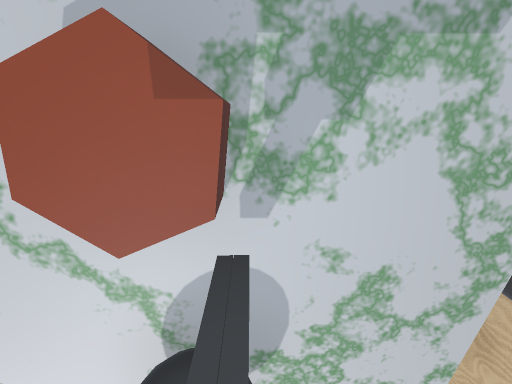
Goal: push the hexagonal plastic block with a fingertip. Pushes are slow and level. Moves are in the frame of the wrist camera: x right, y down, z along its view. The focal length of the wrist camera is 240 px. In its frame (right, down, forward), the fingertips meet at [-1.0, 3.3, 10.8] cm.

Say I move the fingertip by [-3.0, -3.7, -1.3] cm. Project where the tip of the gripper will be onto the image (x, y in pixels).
[155, 182]

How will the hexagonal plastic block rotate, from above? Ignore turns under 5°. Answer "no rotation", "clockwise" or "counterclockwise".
no rotation

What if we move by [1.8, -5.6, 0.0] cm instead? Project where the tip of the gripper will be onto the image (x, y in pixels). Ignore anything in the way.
[274, 141]
